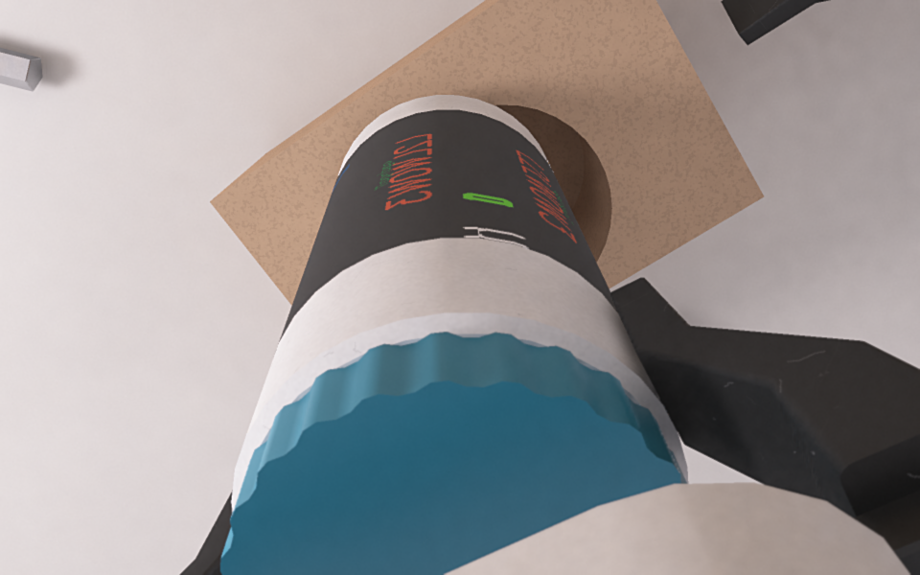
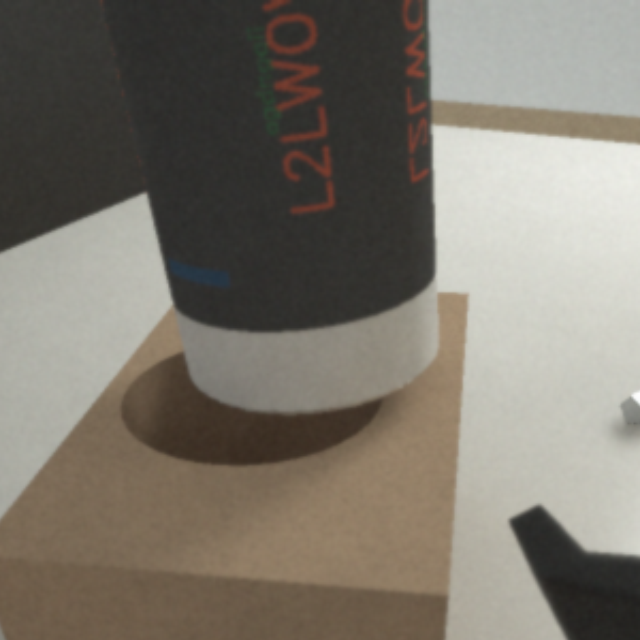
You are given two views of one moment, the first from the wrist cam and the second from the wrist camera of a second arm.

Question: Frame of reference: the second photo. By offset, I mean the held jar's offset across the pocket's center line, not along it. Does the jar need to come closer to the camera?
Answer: Yes.

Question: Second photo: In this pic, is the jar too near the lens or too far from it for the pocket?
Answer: Too far

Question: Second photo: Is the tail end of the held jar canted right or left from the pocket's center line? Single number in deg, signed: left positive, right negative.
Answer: +4

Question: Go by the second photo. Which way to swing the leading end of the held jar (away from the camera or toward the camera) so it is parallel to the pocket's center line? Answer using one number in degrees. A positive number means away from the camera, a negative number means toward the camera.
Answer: +1
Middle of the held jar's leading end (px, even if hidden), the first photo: (445, 202)
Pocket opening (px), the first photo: (503, 214)
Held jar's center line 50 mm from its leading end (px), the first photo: (449, 268)
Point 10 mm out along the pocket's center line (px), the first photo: (504, 223)
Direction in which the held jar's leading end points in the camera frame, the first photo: [-0.04, -0.41, 0.91]
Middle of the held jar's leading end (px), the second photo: (314, 356)
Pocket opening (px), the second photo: (253, 393)
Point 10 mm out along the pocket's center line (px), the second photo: (250, 358)
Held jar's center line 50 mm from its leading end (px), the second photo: (287, 155)
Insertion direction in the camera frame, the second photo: [0.01, 0.80, 0.61]
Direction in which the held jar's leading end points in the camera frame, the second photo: [0.09, 0.80, 0.59]
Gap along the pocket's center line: 6 mm
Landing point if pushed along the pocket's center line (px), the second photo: (315, 374)
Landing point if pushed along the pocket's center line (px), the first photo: (446, 198)
